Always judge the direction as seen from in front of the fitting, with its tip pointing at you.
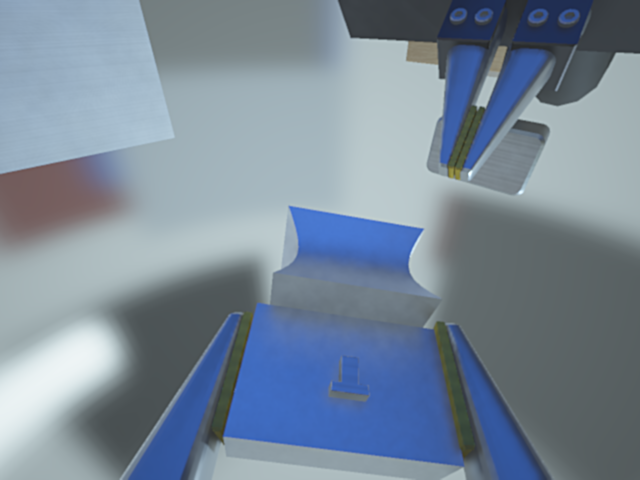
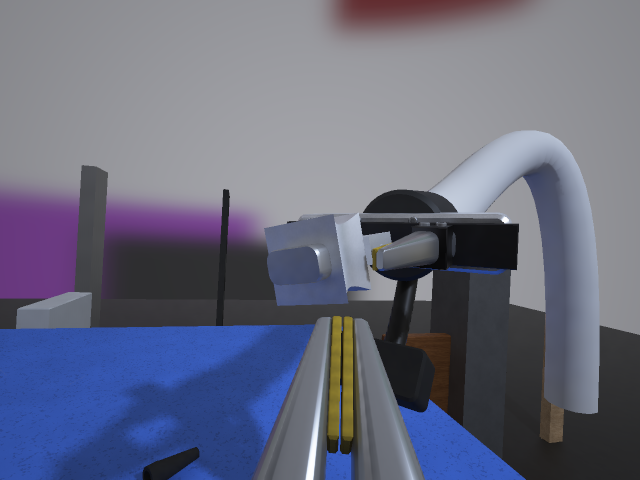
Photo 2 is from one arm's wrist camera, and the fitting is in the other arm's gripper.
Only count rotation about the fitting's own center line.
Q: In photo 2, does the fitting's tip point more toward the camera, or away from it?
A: Toward
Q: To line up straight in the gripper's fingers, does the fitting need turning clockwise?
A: Yes
